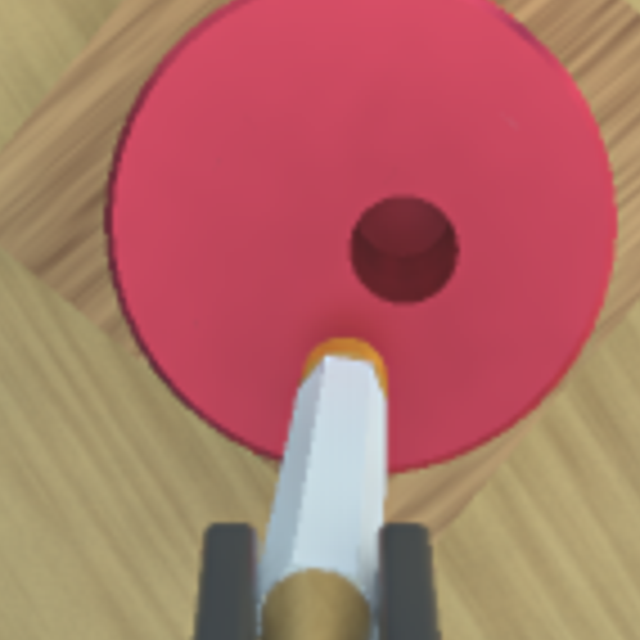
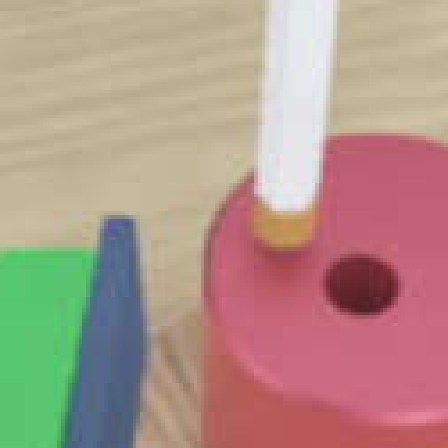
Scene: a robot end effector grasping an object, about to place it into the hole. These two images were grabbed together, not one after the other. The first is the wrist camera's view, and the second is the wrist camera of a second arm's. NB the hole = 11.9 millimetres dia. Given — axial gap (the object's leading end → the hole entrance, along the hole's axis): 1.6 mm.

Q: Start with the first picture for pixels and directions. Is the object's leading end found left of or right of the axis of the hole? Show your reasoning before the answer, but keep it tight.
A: Leading end at (344, 377), hole at (403, 249)
Gap along the axis ≈ 1.6 mm
Pushed straight in, it lands at (345, 374)
Its miss has a component of 58.8 px left
Scale that way ≈ 9.24 px/mm
Offset = 58.8 / 9.24 = 6.4 mm
=> Left

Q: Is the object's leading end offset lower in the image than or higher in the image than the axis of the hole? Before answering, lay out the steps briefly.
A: Leading end at (344, 377), hole at (403, 249)
Gap along the axis ≈ 1.6 mm
Pushed straight in, it lands at (345, 374)
Its miss has a component of 124.6 px down in the image
Scale that way ≈ 9.18 px/mm
Offset = 124.6 / 9.18 = 13.6 mm
=> Lower
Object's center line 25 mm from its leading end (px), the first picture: (338, 432)
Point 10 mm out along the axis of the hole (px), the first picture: (404, 265)
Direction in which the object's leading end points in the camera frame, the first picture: [0.04, -0.02, 1.00]
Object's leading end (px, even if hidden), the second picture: (283, 228)
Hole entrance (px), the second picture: (361, 285)
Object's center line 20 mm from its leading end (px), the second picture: (291, 142)
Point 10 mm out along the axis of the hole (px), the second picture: (366, 244)
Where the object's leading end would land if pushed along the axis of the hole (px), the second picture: (283, 235)

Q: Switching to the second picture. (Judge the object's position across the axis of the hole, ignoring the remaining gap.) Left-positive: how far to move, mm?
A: -12.6 mm
